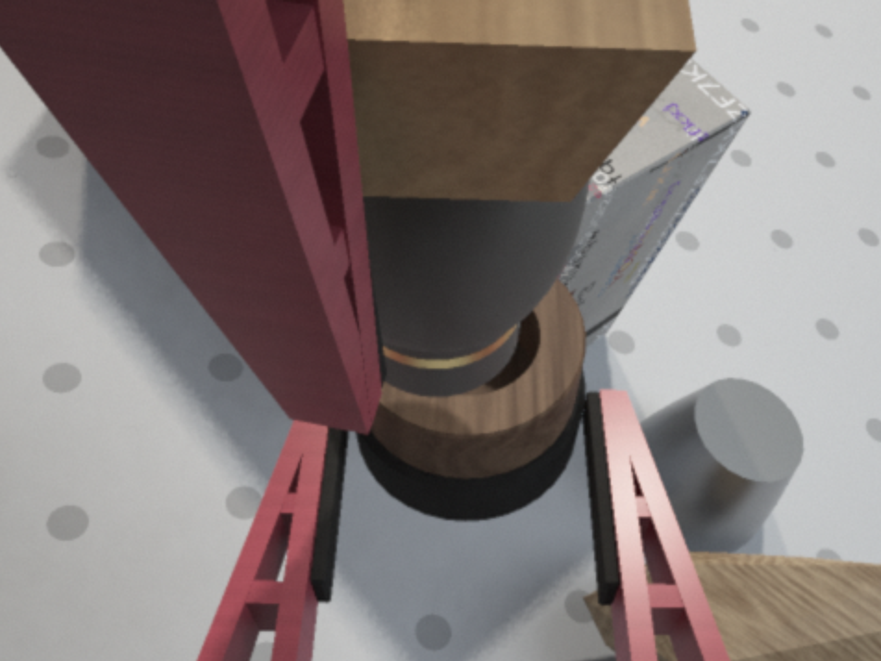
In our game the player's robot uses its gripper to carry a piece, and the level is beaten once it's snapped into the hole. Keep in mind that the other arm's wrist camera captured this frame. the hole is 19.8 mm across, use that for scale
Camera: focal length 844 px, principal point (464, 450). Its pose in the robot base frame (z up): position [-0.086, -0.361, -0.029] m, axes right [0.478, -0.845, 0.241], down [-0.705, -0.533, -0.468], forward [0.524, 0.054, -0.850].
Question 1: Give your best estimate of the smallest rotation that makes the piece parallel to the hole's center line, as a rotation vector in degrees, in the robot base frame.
[-2, 1, 0]
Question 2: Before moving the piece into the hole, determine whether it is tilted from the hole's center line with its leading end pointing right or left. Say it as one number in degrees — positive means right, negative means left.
-1.4
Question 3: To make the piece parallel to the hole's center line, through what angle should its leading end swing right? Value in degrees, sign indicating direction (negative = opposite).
1.4
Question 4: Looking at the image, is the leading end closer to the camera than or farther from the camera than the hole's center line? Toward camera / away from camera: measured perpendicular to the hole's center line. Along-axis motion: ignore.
Closer
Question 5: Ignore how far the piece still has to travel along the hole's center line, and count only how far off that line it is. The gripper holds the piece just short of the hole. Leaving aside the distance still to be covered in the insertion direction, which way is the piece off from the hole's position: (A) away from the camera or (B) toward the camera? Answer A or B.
B
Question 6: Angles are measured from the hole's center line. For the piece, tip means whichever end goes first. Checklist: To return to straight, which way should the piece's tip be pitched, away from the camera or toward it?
The tip should be pitched 1.7° toward the camera.
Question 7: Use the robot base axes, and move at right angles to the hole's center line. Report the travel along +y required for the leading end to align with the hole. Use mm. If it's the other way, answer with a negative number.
1.1
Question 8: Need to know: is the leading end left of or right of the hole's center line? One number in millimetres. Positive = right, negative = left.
-3.9
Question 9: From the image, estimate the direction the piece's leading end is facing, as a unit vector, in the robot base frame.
[0.14, -0.17, -0.98]
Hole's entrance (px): (467, 333)
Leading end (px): (436, 329)
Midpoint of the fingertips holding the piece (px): (412, 188)
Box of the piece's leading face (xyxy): [358, 268, 513, 396]
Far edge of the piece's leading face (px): (435, 267)
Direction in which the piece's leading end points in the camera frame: [-0.03, 0.45, 0.89]
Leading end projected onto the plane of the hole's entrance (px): (438, 386)
